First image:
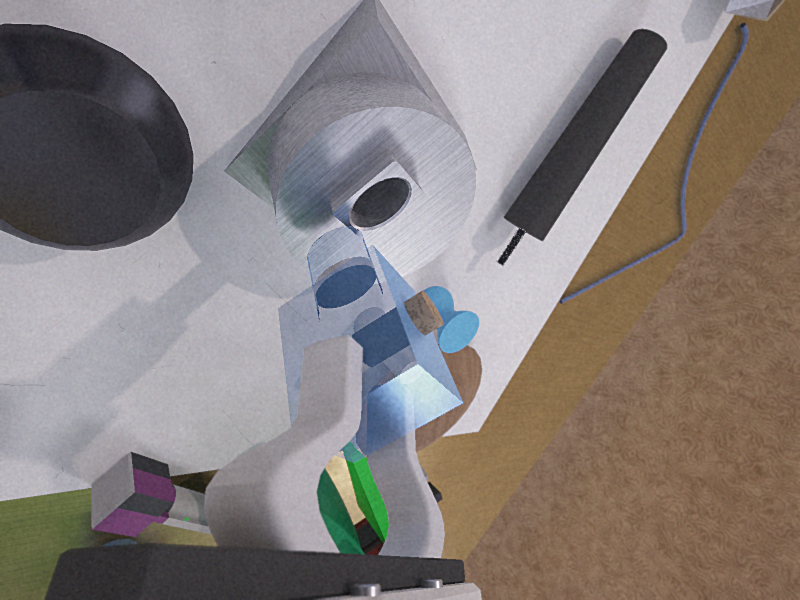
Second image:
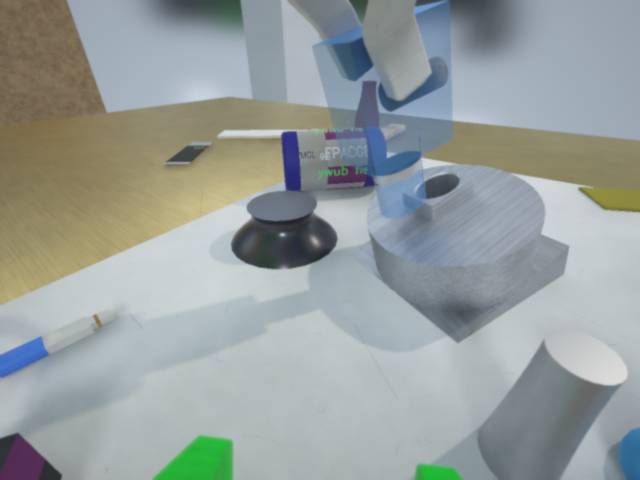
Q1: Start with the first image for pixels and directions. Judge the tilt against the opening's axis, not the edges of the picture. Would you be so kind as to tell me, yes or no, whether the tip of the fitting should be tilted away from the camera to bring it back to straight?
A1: No
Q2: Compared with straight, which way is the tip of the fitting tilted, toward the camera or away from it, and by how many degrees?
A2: Away from the camera, 2°
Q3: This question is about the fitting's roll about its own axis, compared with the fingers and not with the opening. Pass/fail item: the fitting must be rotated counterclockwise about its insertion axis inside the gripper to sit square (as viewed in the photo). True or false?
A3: False
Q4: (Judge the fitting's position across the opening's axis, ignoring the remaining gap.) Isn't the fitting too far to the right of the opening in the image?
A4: No
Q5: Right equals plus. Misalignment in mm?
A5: -19.6 mm
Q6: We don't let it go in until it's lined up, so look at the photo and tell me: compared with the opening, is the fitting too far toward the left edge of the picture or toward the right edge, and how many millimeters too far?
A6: Toward the left edge, 19.6 mm
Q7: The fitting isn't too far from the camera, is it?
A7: Yes, it is.
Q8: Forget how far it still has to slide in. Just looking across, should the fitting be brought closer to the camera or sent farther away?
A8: closer
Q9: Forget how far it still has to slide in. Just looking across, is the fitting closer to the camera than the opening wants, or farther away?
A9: farther away
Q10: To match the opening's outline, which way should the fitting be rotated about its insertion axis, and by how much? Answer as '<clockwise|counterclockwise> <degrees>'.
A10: counterclockwise 5
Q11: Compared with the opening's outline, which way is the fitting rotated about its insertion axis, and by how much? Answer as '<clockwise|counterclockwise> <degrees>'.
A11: clockwise 5
